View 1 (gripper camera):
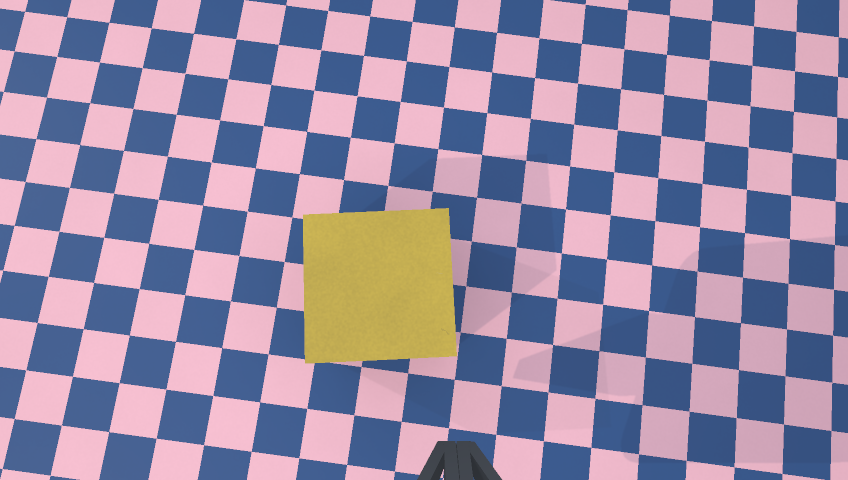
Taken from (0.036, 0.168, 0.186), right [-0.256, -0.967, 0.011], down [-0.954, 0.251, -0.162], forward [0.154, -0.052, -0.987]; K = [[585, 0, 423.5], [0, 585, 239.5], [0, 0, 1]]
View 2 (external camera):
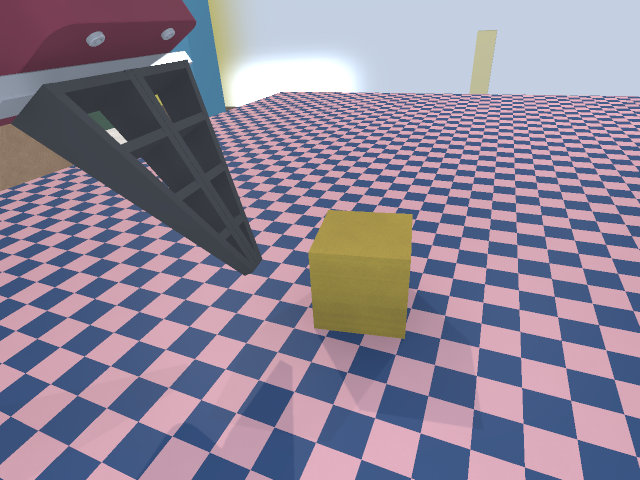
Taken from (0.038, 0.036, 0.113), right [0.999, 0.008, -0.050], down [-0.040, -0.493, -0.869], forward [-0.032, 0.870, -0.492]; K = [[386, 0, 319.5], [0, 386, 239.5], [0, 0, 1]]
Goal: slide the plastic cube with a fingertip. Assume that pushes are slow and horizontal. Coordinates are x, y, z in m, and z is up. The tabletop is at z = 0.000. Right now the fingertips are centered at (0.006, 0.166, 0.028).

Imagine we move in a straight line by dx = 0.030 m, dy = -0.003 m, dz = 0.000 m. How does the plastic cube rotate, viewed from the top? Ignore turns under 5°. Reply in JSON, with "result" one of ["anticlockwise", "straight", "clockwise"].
{"result": "anticlockwise"}

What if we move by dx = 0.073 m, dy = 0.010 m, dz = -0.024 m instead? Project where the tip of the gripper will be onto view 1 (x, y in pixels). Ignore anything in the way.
(358, 211)

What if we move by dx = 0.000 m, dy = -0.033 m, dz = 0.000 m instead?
(576, 414)
